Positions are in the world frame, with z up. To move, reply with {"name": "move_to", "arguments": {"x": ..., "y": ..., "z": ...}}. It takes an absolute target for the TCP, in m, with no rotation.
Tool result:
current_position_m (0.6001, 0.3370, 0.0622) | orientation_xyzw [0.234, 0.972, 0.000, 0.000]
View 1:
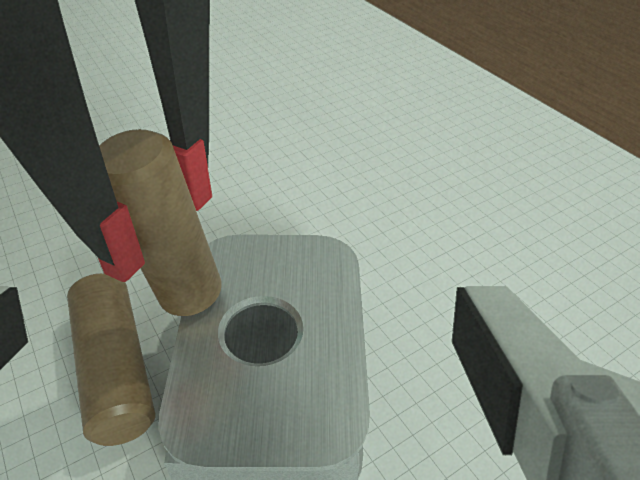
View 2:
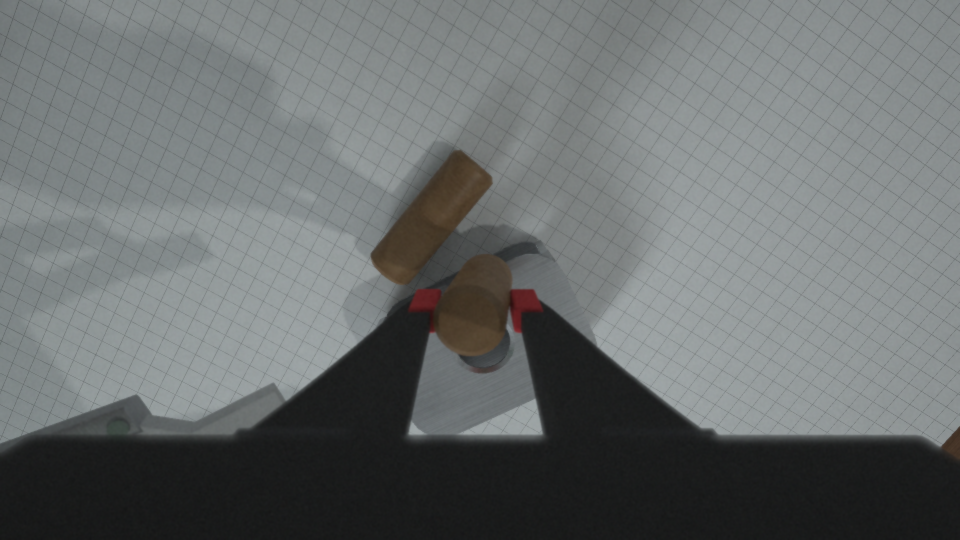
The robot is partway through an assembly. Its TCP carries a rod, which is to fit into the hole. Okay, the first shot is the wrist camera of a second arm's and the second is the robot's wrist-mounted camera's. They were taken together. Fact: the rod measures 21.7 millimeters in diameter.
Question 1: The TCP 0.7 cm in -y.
{"name": "move_to", "arguments": {"x": 0.6001, "y": 0.3300, "z": 0.0622}}
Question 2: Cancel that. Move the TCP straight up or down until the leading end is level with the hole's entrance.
{"name": "move_to", "arguments": {"x": 0.6001, "y": 0.3370, "z": 0.0610}}
